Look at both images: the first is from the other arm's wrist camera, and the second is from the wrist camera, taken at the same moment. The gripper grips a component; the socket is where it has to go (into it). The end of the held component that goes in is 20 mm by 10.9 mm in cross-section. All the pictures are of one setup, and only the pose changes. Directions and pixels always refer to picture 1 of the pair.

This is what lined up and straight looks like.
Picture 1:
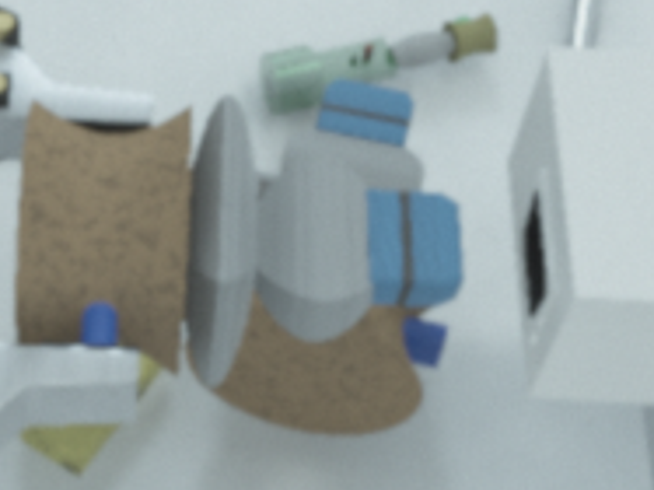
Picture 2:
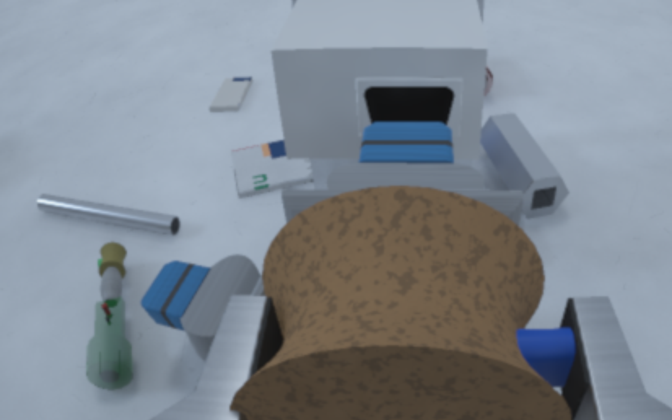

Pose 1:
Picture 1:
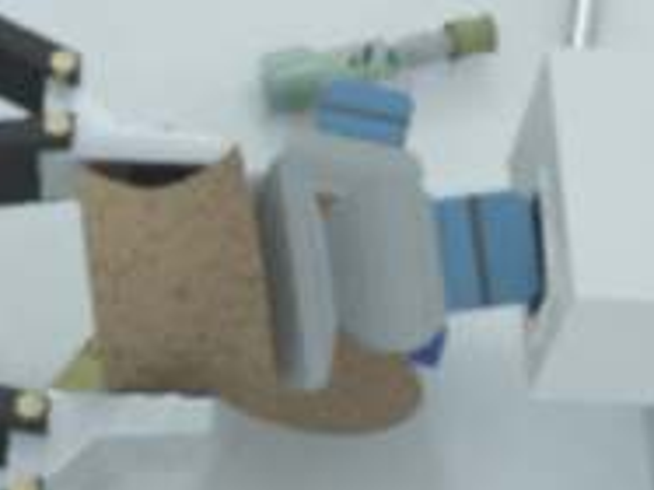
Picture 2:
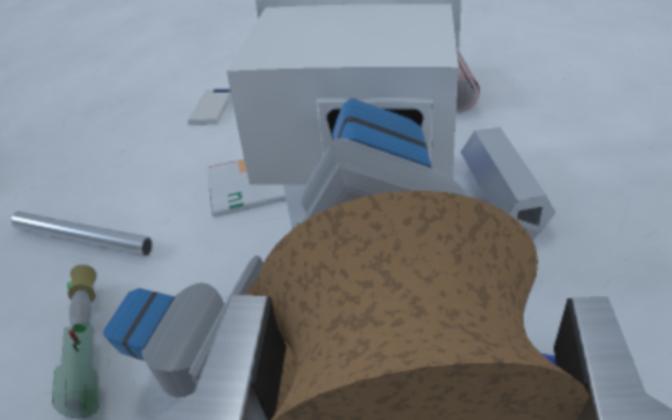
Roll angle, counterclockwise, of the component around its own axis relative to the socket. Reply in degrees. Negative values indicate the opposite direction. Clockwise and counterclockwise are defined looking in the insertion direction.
-30
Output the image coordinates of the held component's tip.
(528, 245)
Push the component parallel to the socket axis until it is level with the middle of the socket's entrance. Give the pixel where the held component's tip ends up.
(538, 246)

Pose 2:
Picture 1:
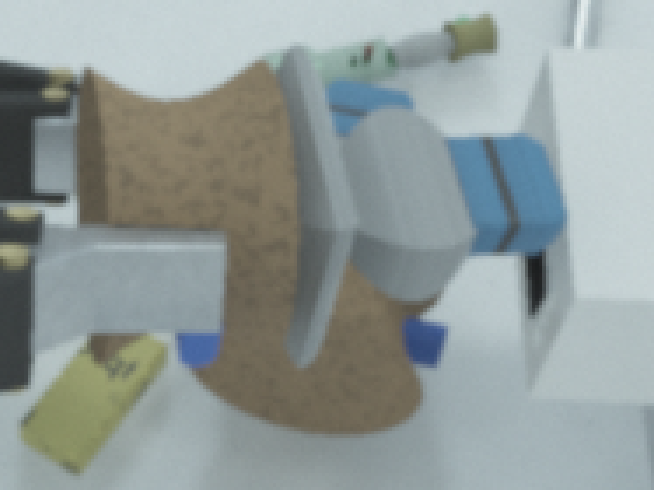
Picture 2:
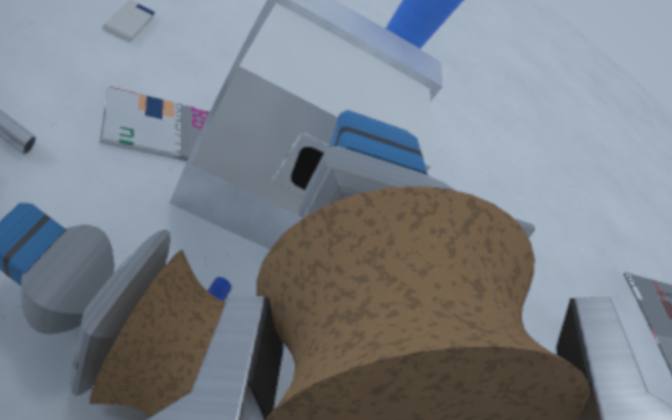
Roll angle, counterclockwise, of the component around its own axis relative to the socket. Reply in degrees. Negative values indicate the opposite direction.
+5
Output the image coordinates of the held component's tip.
(547, 196)
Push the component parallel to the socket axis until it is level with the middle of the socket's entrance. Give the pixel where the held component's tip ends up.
(560, 196)

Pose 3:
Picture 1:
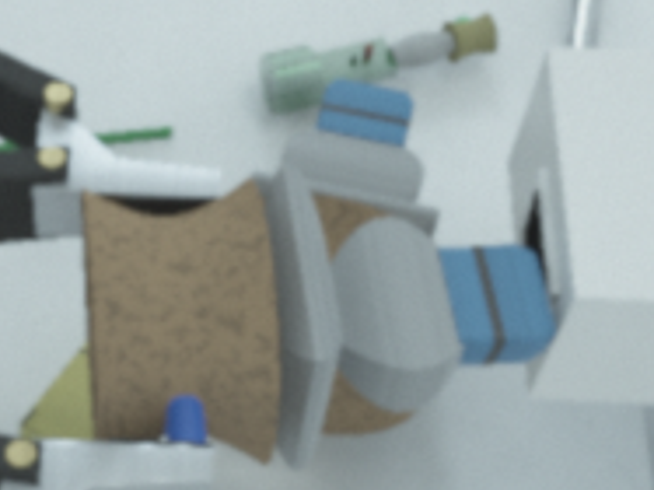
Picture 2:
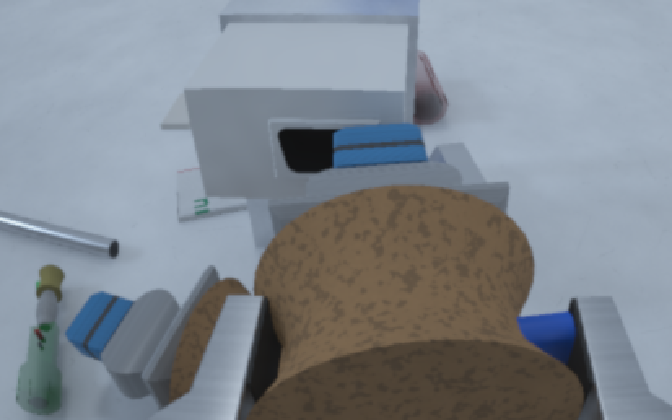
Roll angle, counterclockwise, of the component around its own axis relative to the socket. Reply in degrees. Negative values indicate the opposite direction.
+2
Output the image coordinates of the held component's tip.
(538, 305)
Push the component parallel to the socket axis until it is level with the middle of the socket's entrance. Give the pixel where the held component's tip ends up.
(546, 306)
